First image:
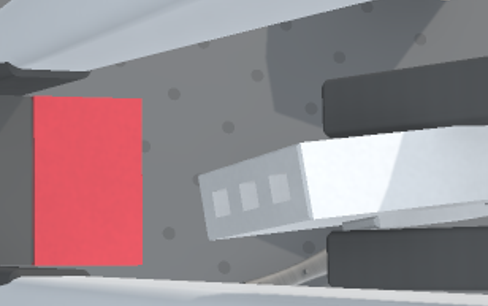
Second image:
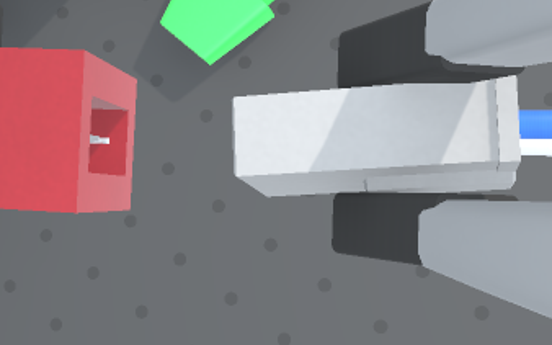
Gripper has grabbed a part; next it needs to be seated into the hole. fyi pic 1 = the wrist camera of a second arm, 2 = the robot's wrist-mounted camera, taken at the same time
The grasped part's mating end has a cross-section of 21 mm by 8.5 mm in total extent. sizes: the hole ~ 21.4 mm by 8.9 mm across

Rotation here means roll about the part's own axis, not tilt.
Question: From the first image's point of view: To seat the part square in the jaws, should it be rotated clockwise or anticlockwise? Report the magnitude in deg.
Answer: clockwise, 5°
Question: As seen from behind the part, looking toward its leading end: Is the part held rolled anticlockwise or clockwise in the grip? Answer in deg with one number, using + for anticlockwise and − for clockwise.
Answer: -5
